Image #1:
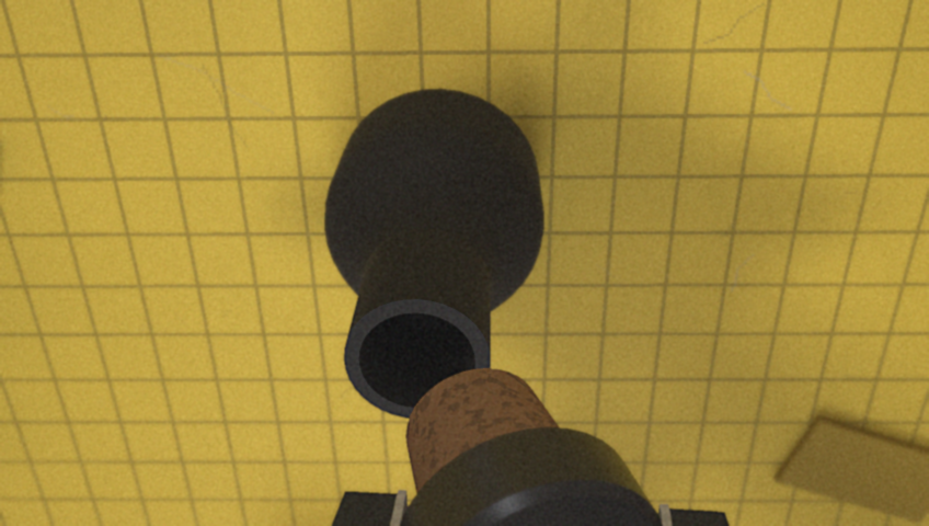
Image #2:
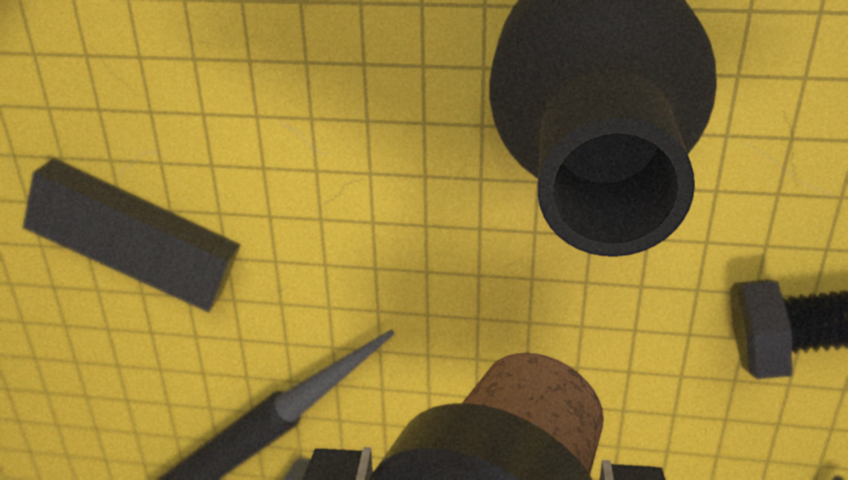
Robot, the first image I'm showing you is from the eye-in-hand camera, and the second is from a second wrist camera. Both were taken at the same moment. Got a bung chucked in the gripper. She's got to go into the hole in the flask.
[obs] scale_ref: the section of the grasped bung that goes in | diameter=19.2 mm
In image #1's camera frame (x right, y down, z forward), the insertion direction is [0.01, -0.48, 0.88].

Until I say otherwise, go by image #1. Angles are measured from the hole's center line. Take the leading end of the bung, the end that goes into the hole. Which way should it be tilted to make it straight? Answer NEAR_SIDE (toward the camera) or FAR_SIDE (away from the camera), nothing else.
NEAR_SIDE
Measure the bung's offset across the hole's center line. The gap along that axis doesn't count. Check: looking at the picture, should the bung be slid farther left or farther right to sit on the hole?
Farther left
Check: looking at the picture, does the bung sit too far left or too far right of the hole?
Too far right
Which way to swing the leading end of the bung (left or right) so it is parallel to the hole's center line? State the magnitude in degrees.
17° right
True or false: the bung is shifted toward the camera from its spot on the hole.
True
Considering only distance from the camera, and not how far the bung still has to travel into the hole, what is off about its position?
It is too close to the camera
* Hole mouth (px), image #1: (417, 362)
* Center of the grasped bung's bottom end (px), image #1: (473, 425)
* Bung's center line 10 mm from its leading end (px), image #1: (497, 480)
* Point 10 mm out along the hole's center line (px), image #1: (412, 398)
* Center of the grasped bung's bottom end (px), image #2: (541, 405)
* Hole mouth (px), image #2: (614, 190)
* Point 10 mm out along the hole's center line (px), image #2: (618, 218)
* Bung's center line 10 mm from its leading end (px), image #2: (516, 454)
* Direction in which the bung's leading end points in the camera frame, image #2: [0.43, -0.44, 0.79]
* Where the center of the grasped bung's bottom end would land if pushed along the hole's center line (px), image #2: (545, 270)
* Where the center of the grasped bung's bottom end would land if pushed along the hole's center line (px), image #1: (476, 280)
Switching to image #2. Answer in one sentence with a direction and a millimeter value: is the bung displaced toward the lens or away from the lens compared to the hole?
It is displaced 14.8 mm away from the lens.
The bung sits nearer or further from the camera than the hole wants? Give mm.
Further, 14.8 mm.
